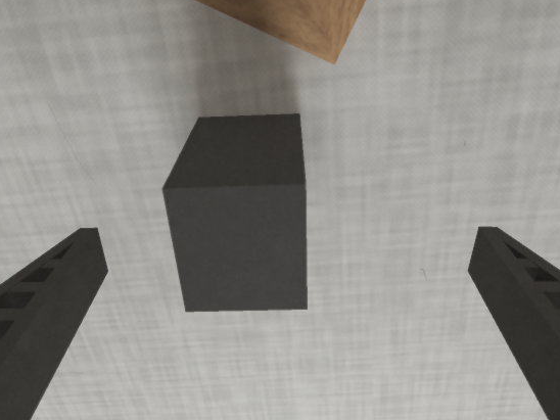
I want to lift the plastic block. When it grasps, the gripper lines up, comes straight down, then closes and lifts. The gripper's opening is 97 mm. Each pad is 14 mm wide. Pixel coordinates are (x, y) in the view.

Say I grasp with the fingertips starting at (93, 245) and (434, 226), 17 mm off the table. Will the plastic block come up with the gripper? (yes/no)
yes
